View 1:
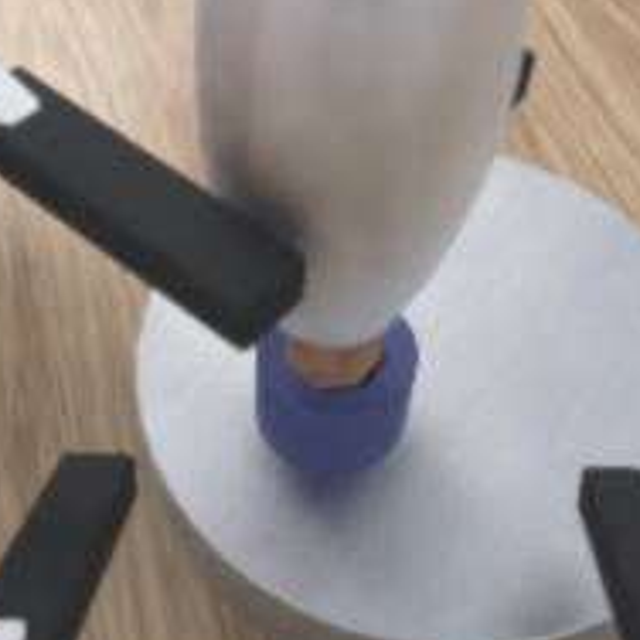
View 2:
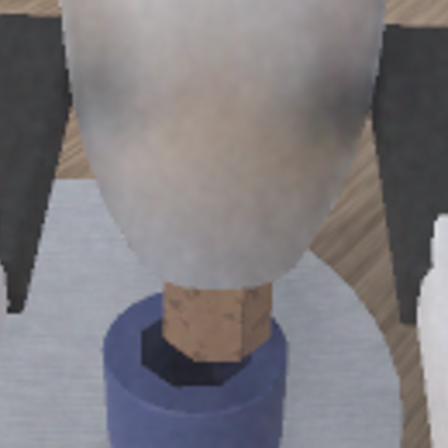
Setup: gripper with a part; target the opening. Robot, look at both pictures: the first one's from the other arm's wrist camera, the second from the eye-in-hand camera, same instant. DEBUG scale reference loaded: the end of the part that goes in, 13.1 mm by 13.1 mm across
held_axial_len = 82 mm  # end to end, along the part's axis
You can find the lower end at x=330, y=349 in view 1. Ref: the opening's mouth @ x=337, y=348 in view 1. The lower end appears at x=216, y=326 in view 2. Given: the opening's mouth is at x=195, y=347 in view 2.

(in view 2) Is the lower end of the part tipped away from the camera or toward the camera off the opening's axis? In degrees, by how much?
0 deg

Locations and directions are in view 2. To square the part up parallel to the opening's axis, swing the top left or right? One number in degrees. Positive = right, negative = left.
0

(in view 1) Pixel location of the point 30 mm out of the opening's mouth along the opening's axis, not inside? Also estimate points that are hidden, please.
x=352, y=205

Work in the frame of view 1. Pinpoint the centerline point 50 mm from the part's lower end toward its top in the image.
x=358, y=64

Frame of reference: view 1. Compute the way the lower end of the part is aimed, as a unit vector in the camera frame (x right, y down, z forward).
[-0.08, 0.61, 0.79]

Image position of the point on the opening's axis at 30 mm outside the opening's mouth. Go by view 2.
x=196, y=163

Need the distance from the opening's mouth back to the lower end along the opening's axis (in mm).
3.3 mm

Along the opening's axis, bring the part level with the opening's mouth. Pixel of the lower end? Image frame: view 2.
x=215, y=344

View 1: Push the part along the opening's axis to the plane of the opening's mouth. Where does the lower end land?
x=329, y=362

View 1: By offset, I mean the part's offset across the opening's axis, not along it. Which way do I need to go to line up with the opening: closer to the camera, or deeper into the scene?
Deeper into the scene.

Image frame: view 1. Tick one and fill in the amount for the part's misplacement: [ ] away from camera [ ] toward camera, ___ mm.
Toward camera, 2.5 mm
